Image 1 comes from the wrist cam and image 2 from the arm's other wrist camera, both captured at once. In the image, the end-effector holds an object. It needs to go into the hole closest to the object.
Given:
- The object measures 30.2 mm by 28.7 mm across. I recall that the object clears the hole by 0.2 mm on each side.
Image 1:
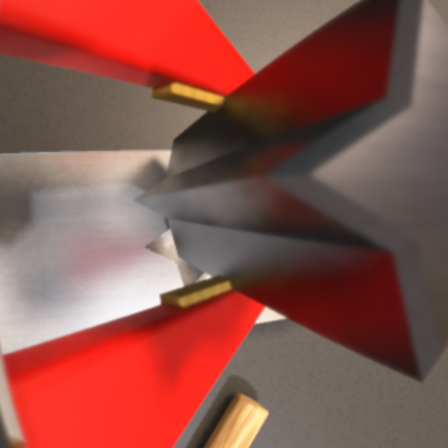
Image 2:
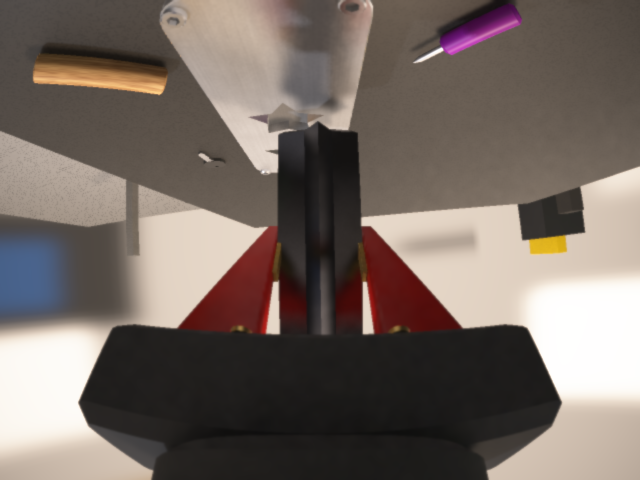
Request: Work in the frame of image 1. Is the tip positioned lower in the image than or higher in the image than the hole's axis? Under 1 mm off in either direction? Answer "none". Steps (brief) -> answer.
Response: Tip at [191, 197], hole at [199, 242]
Gap along the axis ≈ 7.9 mm
Pushed straight in, it lands at [186, 197]
Its miss has a component of 45.6 px up in the image
Scale that way ≈ 3.57 px/mm
Offset = 45.6 / 3.57 = 12.8 mm
Final answer: Higher
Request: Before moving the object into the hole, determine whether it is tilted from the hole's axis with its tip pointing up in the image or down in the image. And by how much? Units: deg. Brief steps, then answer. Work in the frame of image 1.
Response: Tip at [191, 197]
50 mm back along its center line: [257, 191]
If it were straight, that would be at [256, 196]
The difference has a component of 5.5 px up in the image
At about 6.34 px/mm, that's 5.5 / 6.34 = 0.9 mm
Its back end leans asin(0.9 / 50) = 1° that way, so its tip points down in the image
Final answer: Down, 1°
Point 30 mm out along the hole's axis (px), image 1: [229, 255]
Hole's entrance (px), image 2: [286, 120]
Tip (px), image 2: [318, 134]
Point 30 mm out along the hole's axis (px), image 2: [284, 190]
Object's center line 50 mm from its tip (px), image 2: [320, 263]
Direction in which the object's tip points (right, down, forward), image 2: [-0.02, -1.00, 0.06]
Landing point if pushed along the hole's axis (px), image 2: [318, 116]
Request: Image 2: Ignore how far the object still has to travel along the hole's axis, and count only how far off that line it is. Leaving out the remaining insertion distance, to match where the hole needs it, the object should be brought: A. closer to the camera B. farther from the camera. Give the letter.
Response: B
